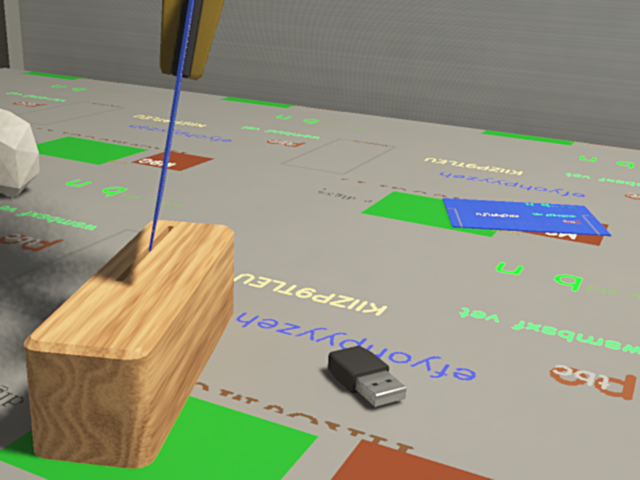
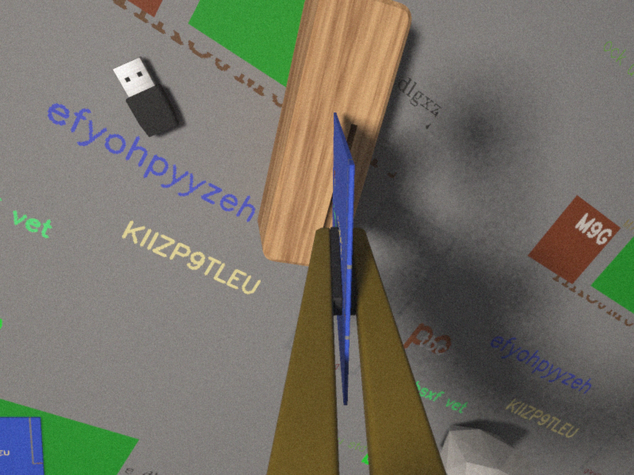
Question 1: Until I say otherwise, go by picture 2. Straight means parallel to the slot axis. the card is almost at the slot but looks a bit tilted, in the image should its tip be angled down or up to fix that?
its tip should be angled up.

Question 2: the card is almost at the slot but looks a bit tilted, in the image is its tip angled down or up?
its tip is angled down.

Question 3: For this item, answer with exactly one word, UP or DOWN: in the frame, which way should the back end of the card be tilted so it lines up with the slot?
DOWN

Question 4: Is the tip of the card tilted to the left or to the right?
The tip is tilted to the right.

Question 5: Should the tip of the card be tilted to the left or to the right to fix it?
The tip should be tilted to the left.

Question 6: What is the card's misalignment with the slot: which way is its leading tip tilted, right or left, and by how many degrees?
Right, 10.3 degrees

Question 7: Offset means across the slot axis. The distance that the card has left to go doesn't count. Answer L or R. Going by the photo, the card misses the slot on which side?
L

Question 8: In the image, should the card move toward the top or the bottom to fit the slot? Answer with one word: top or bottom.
bottom

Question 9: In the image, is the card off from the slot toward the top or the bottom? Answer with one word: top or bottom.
top

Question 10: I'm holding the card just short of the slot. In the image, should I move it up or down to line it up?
down

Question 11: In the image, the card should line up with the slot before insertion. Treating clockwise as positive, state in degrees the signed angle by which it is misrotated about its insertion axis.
-14.1°
